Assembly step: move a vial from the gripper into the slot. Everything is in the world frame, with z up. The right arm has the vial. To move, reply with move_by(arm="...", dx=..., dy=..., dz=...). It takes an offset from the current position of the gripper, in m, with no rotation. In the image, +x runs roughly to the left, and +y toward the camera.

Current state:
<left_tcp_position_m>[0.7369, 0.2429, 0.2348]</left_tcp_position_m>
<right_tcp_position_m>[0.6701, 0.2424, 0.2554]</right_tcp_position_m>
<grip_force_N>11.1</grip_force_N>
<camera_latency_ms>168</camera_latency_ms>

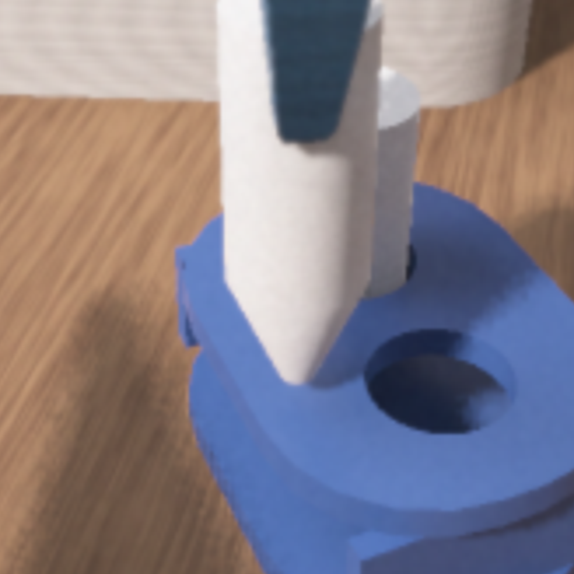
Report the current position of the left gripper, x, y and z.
[0.7369, 0.2429, 0.2348]
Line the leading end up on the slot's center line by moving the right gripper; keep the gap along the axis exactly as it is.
move_by(arm="right", dx=-0.0152, dy=-0.0050, dz=0.0000)
